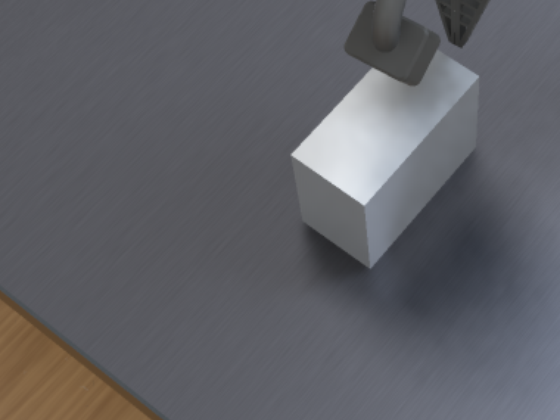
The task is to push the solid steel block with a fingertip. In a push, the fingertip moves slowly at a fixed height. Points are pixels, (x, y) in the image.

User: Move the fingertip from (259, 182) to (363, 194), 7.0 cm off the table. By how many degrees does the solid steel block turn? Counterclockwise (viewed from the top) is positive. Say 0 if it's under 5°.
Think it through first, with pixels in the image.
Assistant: In the image, it goes mostly right.
The center of mass is at (388, 150). Projected to the push's height, it's at (387, 122).
The push's line passes below the center of mass.
Pushing right, below the center of mass, turns it counterclockwise.
Answer: 16
